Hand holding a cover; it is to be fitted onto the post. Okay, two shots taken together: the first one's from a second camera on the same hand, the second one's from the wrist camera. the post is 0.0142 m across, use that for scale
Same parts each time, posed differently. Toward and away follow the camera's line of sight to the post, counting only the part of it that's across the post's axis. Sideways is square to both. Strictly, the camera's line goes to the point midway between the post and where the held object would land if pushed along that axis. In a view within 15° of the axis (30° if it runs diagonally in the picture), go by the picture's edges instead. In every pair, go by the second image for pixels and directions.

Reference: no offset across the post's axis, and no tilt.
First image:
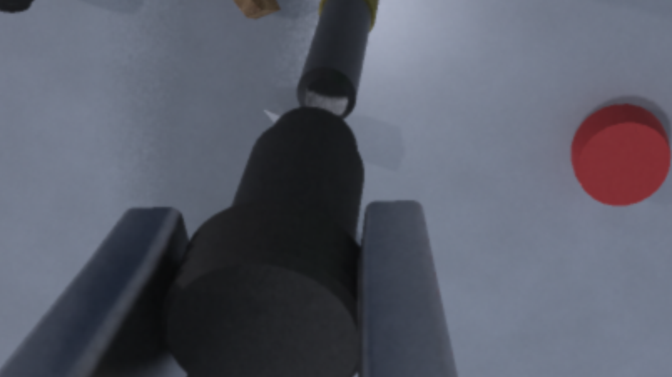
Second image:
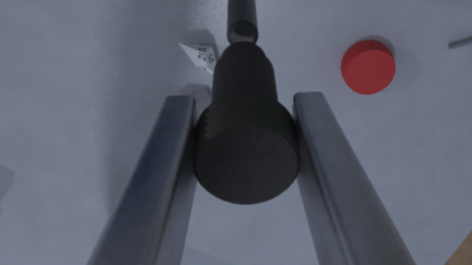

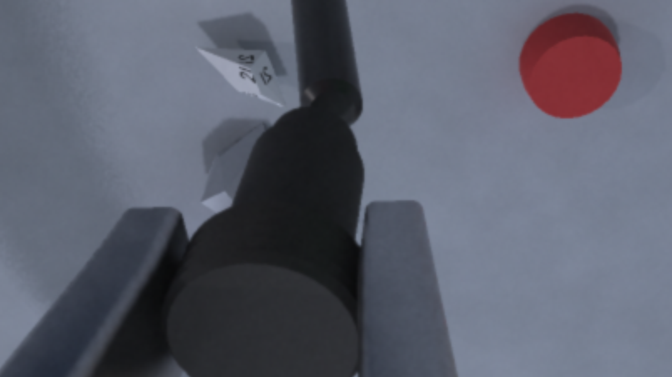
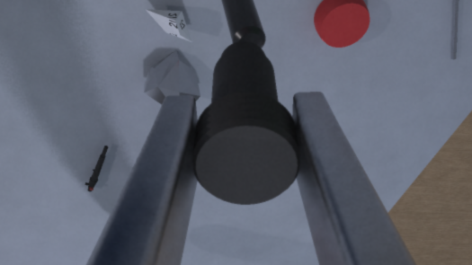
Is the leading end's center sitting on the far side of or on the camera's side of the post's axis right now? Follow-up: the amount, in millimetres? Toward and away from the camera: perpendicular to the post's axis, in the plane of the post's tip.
Camera's side, 1.2 mm

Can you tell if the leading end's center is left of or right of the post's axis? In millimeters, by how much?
Left, 4.8 mm

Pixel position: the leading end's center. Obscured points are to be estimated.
(243,62)

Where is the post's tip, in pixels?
(250,43)

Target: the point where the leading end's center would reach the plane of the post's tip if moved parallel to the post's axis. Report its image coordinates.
(238,44)

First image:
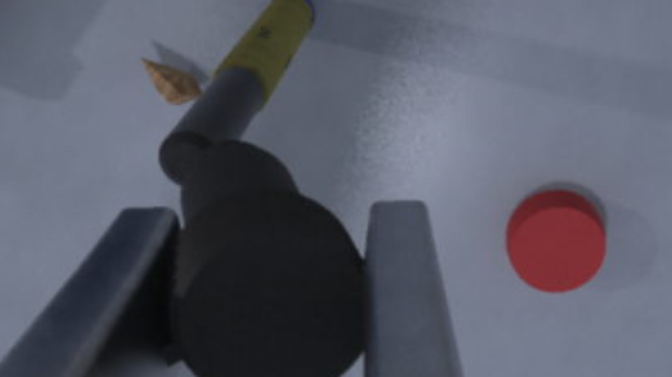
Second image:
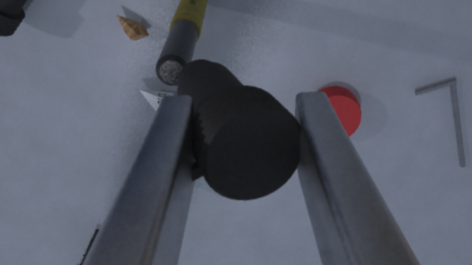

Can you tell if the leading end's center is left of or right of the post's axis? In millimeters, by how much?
Right, 12.2 mm

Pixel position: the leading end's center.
(200,81)

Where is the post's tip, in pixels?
(171,72)

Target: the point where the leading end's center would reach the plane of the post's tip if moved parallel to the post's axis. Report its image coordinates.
(201,71)

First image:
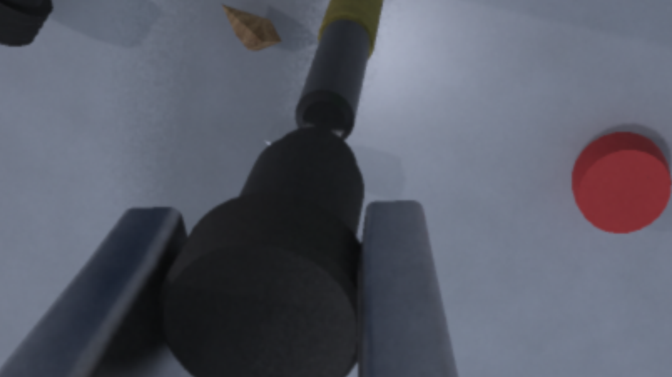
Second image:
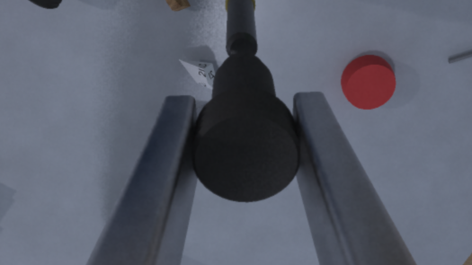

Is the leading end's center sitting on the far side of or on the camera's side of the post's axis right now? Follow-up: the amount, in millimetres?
Far side, 1.7 mm

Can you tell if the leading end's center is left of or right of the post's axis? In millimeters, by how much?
Right, 0.1 mm

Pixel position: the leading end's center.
(242,74)

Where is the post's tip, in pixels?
(241,49)

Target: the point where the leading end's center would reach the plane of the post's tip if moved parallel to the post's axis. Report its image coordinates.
(242,52)

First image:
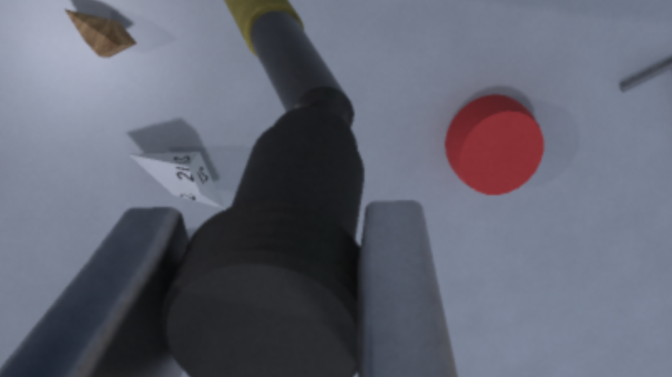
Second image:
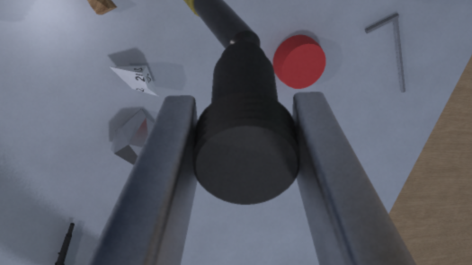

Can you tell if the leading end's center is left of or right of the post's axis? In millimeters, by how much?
Left, 4.7 mm

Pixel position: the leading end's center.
(243,62)

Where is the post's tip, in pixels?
(246,48)

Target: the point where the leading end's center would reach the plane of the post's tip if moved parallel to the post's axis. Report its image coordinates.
(234,52)

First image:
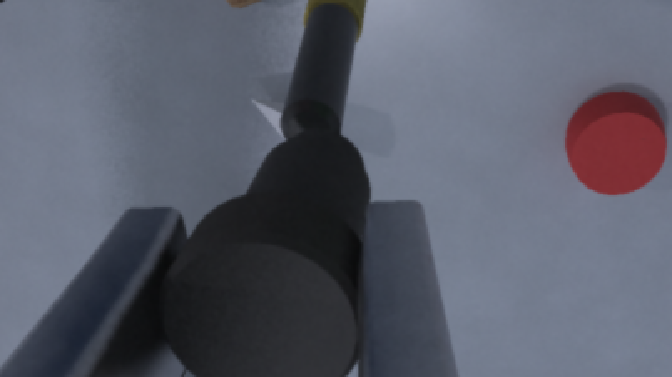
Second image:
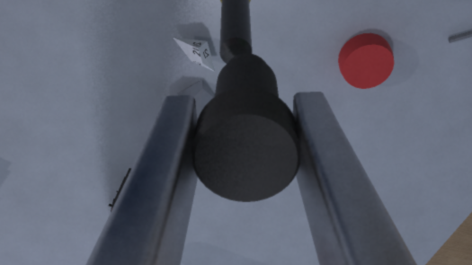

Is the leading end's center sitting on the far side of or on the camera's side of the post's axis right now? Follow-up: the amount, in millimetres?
Far side, 0.5 mm

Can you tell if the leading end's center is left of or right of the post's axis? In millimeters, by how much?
Right, 4.4 mm

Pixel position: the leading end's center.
(246,75)

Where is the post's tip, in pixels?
(235,54)

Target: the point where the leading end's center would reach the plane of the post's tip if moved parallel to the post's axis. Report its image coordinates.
(246,55)
